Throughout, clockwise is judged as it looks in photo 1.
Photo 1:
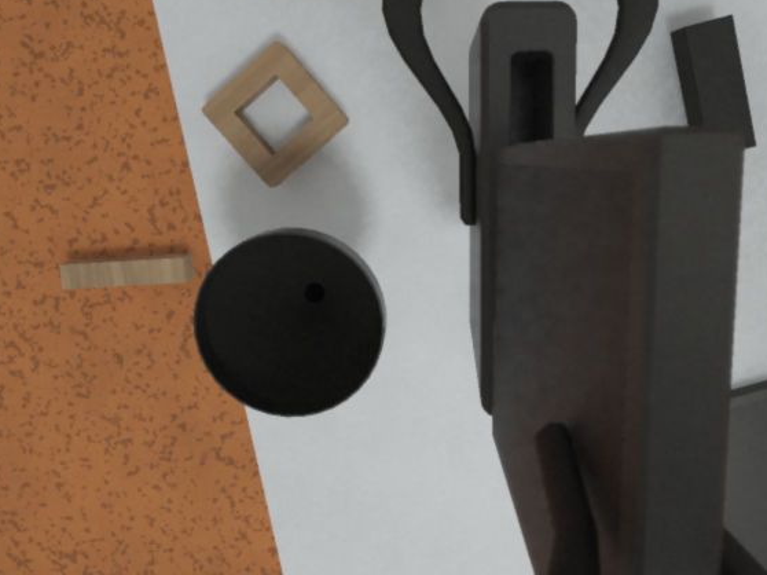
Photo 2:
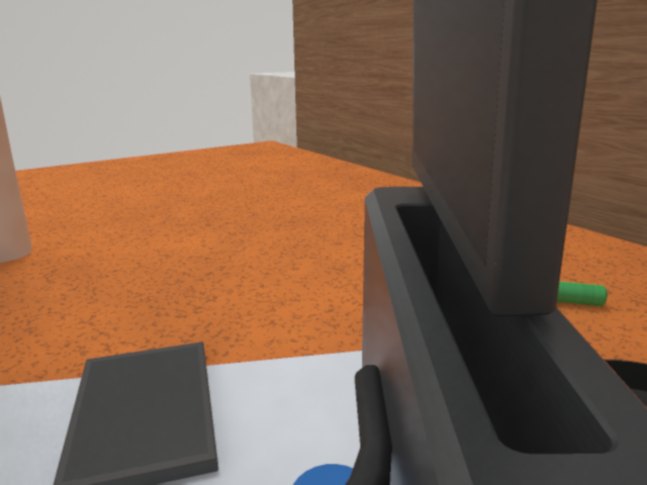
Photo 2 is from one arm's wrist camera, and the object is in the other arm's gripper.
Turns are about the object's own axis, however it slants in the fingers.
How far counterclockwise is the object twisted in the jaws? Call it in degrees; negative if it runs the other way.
-1
